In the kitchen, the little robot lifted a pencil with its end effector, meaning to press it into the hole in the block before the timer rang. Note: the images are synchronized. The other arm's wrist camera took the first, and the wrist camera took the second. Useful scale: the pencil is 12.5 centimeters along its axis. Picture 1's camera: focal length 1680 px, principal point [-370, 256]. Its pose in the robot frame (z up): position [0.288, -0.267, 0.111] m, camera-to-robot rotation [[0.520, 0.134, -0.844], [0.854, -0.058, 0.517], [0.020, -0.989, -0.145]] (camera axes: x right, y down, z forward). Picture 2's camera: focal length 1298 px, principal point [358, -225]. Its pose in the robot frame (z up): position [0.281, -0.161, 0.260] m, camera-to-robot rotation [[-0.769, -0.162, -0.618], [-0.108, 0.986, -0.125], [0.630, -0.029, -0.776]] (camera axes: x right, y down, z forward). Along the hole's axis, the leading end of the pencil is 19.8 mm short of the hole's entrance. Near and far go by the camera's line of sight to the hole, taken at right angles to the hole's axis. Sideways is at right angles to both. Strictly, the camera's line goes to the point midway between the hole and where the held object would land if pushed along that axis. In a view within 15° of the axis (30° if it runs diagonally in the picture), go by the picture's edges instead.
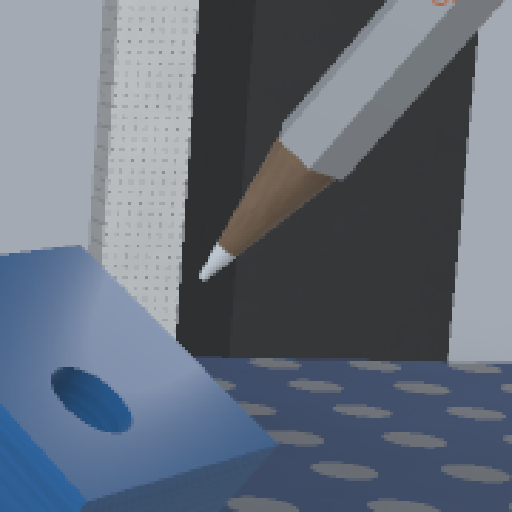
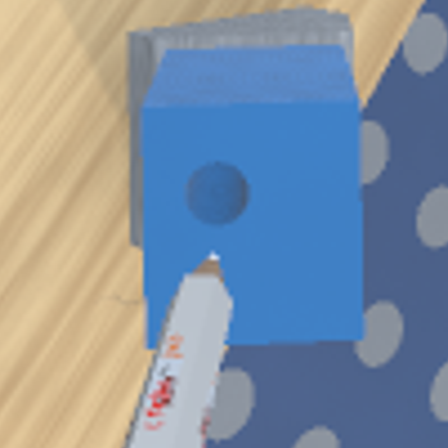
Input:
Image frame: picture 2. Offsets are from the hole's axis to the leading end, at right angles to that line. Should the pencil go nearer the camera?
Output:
Yes

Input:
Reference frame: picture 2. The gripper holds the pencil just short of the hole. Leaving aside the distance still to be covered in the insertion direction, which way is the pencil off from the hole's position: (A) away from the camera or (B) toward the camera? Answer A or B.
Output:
A

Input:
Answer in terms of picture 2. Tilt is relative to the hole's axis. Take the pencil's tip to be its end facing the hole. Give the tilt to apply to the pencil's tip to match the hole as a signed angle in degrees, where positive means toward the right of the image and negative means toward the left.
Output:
-3°

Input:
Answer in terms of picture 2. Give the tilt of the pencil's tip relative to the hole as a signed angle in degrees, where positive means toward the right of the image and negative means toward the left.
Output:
+3°
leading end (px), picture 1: [202, 277]
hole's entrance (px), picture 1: [91, 399]
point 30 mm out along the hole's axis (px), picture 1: [236, 215]
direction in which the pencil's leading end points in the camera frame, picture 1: [-0.41, 0.71, 0.58]
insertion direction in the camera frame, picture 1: [-0.39, 0.74, 0.55]
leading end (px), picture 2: [213, 256]
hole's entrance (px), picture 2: [217, 194]
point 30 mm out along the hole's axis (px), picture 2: [209, 252]
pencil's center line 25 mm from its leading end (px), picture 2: [197, 316]
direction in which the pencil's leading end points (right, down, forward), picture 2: [-0.02, 0.03, 1.00]
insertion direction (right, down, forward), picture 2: [-0.07, 0.02, 1.00]
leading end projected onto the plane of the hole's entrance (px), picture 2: [218, 217]
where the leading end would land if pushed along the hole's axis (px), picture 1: [110, 394]
